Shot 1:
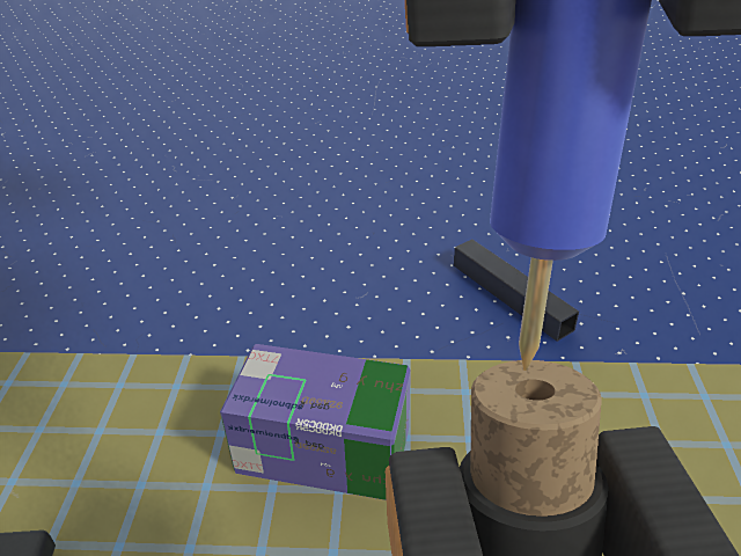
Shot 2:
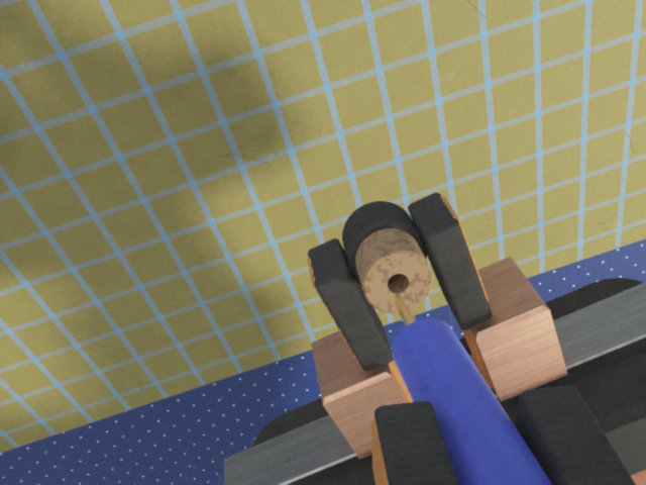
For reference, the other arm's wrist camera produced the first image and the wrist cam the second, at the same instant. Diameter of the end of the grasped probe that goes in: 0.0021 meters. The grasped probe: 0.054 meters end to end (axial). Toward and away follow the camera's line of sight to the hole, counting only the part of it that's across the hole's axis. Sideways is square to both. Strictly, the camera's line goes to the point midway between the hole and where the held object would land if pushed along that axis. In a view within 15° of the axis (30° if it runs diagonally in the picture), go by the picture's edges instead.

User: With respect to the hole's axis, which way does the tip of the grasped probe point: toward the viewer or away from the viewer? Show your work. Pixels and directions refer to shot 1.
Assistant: If it were straight, the grasped probe would be seen about 60° from end-on
It's seen about 57° from end-on
Its rear end leans 60 - 57 = 3° toward the viewer, so its tip points away from the viewer
So: Away

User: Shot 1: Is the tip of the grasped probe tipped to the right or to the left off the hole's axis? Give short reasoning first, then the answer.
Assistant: Tip at [525, 370]
30 mm back along its center line: [568, 83]
If it were straight, that would be at [535, 79]
The difference has a component of 33.1 px to the right
At about 11.7 px/mm, that's 33.1 / 11.7 = 2.8 mm
Its rear end leans asin(2.8 / 30) = 5° that way, so its tip points to the left
So: Left
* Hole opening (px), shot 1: [535, 389]
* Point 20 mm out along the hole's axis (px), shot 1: [542, 213]
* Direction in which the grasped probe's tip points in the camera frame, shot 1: [-0.02, 0.89, 0.46]
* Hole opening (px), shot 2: [398, 283]
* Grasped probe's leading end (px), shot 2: [395, 294]
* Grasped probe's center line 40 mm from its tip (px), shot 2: [481, 452]
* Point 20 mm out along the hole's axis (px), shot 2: [421, 340]
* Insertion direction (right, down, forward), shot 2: [-0.07, -0.40, 0.92]
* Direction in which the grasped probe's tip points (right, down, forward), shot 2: [-0.17, -0.44, 0.88]
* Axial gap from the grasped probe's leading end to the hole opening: 2.7 mm
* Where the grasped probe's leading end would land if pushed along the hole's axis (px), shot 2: [392, 287]
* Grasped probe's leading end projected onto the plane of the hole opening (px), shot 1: [524, 392]
